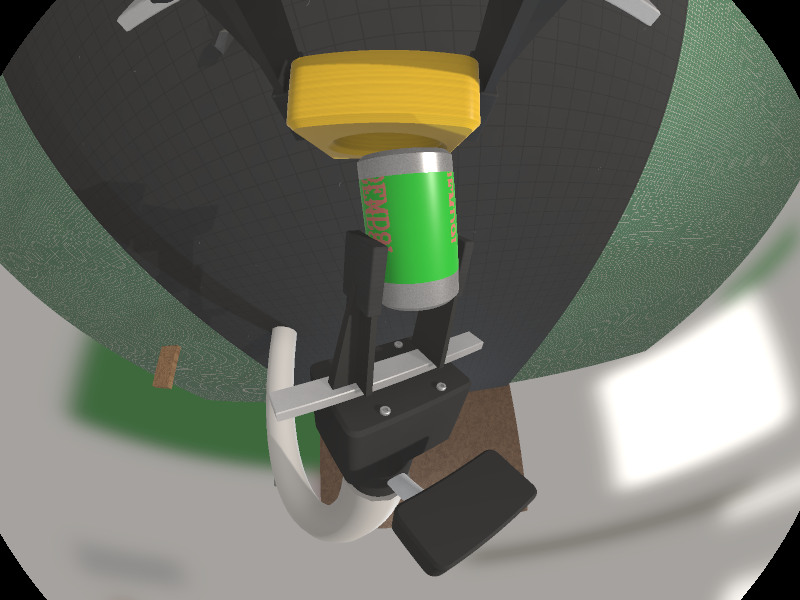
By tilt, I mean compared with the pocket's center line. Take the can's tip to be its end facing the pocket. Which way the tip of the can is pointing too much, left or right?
It points too much to the left.
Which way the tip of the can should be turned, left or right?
It should be turned to the right.
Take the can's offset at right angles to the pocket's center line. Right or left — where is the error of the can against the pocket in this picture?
Right
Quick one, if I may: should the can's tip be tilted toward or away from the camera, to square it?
Away
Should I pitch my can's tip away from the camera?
Yes.
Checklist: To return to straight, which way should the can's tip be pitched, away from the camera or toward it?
The tip should be pitched 4.7° away from the camera.
